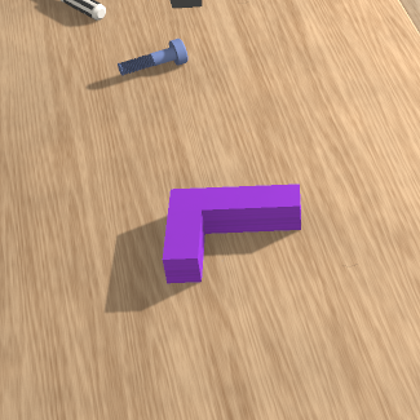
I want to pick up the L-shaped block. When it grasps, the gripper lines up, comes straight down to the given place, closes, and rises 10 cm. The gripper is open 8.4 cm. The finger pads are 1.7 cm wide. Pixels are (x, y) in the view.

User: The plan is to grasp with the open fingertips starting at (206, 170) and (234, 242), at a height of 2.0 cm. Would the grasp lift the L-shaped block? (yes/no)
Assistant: yes
